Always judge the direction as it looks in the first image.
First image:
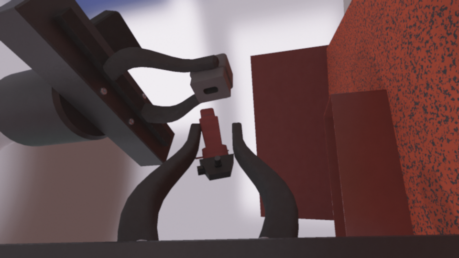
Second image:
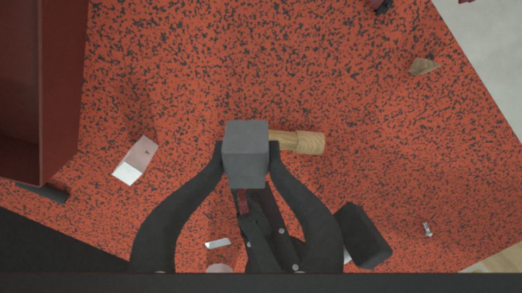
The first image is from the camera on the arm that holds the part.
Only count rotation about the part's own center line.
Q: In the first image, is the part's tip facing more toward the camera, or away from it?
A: Away
